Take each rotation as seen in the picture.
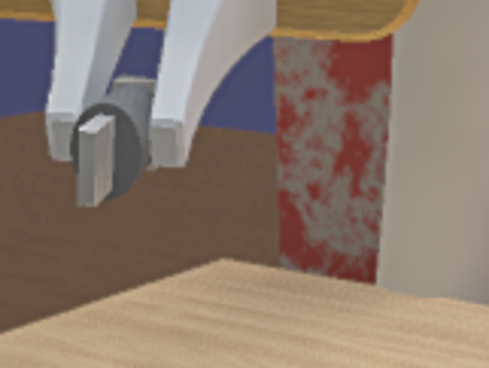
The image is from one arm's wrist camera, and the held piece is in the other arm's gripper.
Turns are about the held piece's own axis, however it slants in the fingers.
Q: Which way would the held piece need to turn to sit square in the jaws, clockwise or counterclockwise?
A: counterclockwise
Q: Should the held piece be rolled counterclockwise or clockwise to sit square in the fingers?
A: counterclockwise
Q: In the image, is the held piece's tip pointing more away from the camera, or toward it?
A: toward
